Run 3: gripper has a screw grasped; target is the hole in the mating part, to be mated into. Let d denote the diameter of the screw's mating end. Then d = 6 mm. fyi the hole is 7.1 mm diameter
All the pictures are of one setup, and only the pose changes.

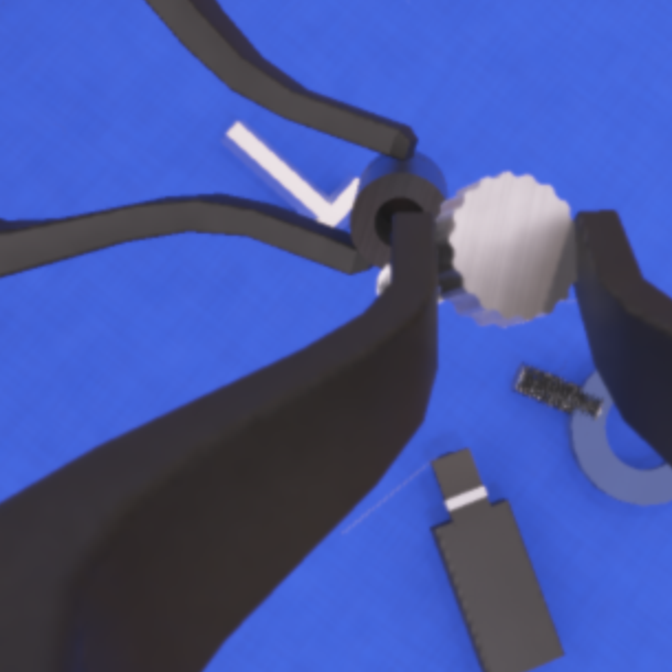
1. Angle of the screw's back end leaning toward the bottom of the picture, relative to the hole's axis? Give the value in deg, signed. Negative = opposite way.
-20
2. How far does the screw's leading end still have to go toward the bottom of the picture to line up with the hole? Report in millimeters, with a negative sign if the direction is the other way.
-2.0
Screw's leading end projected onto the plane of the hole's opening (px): [402, 238]
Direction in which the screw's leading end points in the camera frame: [-0.44, 0.18, 0.88]

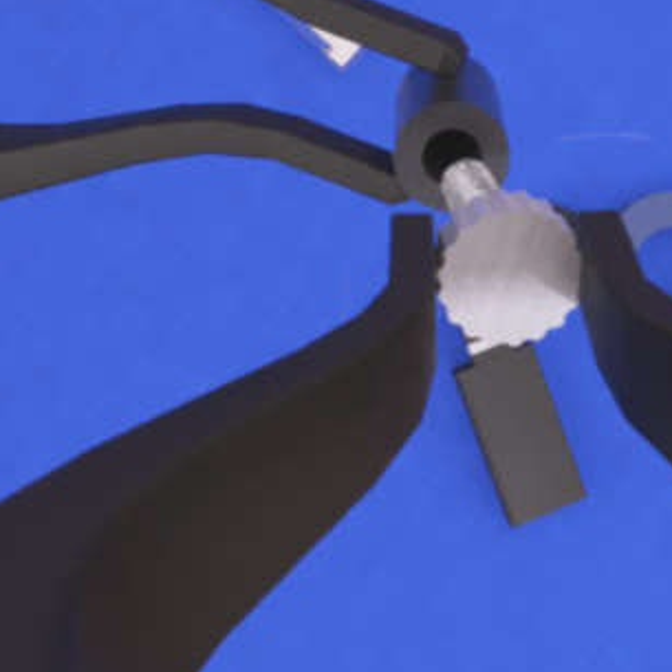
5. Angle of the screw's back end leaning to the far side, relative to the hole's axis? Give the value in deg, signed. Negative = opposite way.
0
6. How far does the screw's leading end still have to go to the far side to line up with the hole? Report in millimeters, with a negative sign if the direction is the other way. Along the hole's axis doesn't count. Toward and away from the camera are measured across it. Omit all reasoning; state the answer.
-1.9
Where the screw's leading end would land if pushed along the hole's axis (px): [465, 171]
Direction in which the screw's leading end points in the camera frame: [-0.15, -0.35, 0.93]

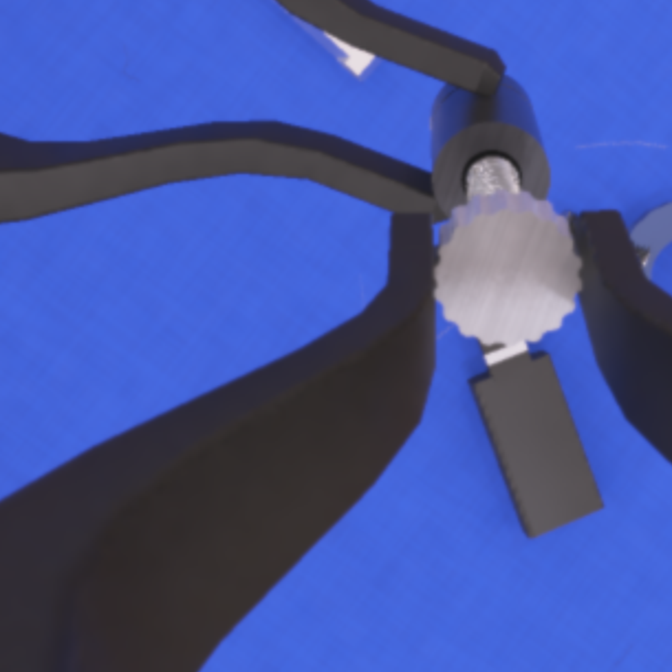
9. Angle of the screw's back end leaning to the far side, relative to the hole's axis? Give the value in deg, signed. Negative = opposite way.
0
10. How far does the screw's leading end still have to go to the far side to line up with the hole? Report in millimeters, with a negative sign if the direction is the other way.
0.0
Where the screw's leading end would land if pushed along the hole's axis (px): [491, 179]
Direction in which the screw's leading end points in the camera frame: [-0.03, -0.36, 0.93]

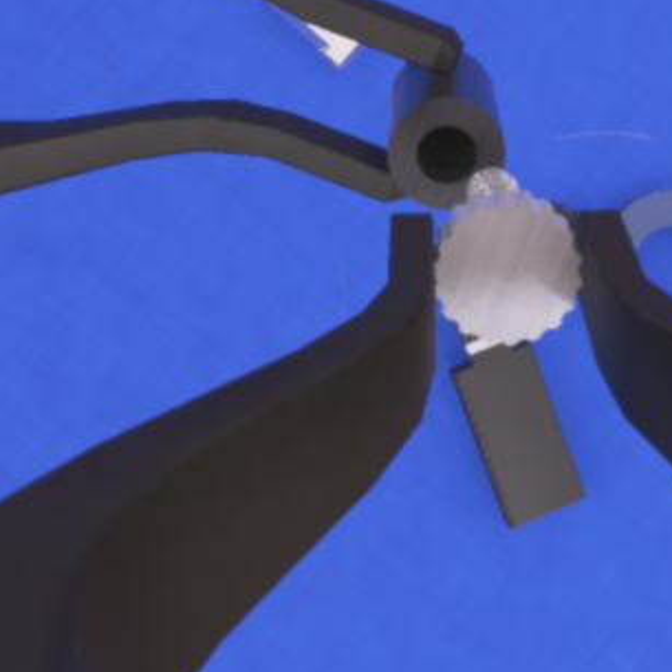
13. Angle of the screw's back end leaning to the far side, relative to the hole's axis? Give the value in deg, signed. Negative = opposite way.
-3
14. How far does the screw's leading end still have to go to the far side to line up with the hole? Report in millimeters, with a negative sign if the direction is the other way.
-4.4
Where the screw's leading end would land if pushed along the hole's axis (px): [490, 186]
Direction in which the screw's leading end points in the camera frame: [-0.03, -0.31, 0.95]

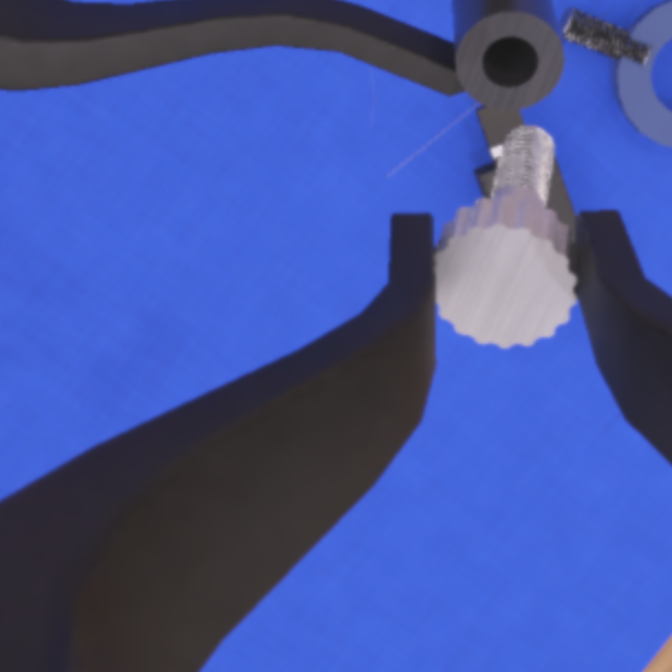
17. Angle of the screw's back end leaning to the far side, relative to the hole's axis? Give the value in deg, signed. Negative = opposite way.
-2
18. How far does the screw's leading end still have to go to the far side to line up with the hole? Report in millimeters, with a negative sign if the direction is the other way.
-1.1
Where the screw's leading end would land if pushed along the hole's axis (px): [517, 69]
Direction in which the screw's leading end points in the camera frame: [0.14, -0.53, 0.84]

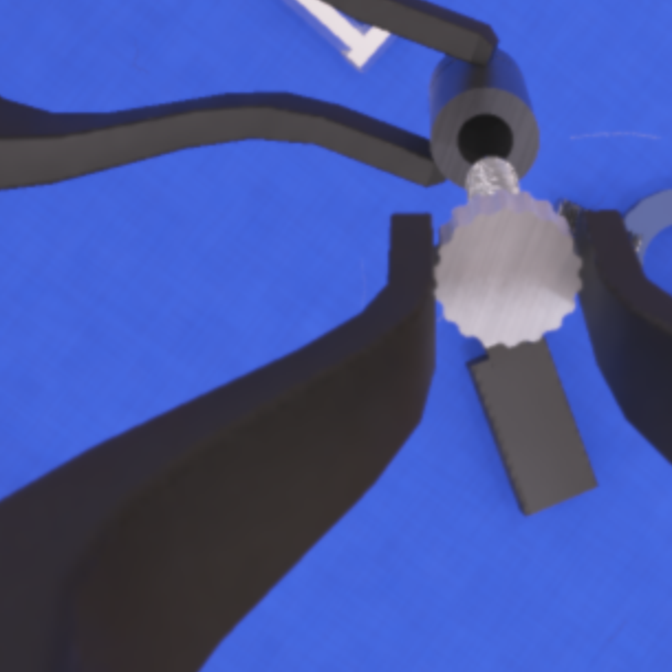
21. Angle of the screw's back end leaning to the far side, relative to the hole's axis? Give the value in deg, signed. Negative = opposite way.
0
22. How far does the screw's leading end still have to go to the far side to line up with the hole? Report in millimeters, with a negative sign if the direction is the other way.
-0.3
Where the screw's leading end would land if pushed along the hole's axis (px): [485, 143]
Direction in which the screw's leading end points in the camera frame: [-0.03, -0.36, 0.93]

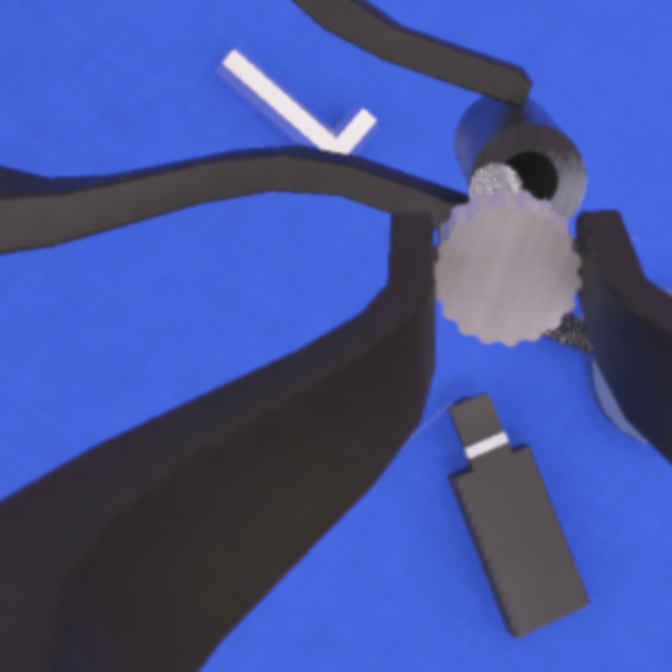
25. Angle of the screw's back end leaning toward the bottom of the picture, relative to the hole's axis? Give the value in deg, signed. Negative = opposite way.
5
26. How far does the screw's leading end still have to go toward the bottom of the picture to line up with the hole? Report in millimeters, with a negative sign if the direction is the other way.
-0.2
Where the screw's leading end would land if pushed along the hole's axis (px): [493, 182]
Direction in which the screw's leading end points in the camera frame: [-0.01, -0.33, 0.94]

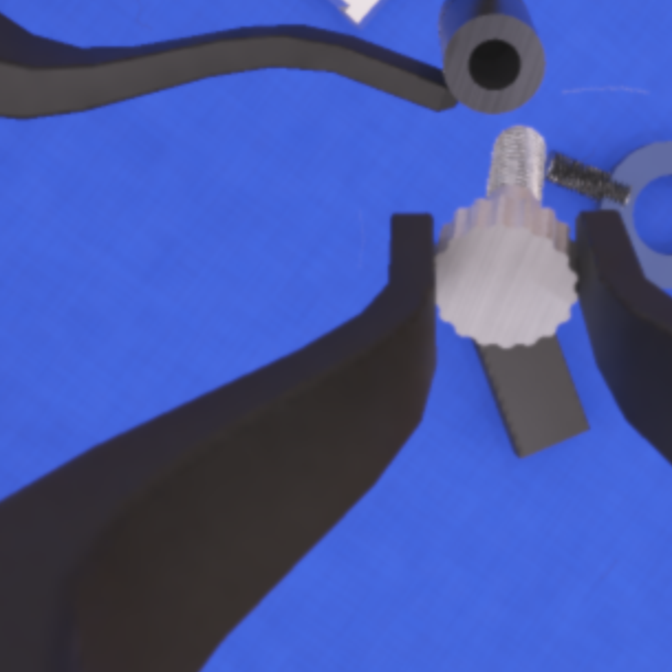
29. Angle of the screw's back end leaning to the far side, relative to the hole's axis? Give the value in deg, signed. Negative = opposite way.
8
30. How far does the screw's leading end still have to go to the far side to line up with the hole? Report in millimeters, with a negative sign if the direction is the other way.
-2.0
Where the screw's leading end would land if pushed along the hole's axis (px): [501, 78]
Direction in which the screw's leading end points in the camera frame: [0.10, -0.52, 0.85]
